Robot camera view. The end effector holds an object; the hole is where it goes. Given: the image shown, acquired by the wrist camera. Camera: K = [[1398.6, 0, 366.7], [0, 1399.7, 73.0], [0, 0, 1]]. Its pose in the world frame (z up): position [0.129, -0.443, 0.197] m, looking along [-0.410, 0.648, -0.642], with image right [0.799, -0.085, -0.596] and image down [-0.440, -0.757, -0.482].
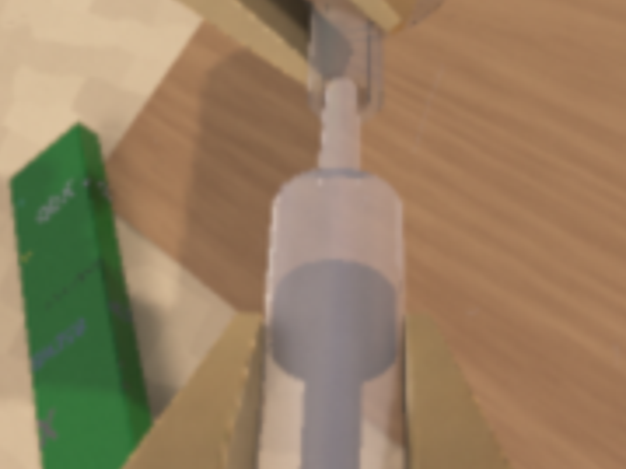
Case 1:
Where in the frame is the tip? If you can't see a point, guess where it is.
(341, 89)
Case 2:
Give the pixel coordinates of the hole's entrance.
(345, 99)
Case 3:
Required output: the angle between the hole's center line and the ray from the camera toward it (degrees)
44
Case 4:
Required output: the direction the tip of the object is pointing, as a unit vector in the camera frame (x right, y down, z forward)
[0.01, -0.68, 0.74]
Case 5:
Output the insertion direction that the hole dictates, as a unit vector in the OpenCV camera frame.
[0.01, -0.68, 0.74]
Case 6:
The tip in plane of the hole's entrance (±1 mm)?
Yes
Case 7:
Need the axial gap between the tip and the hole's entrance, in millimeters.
0.2
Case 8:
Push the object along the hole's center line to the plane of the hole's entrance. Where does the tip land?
(341, 88)
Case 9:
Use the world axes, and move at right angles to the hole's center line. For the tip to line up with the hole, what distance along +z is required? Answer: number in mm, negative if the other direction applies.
-1.6
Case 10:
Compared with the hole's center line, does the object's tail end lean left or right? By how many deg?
0°
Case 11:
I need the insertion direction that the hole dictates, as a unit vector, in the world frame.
[0.00, 0.99, -0.15]
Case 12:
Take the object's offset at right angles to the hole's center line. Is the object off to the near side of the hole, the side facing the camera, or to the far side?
near
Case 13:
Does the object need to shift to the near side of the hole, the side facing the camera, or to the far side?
far
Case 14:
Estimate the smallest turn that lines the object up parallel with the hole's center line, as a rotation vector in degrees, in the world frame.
[0, 0, 0]
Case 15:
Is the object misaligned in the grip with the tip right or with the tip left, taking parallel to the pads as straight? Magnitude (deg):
0°
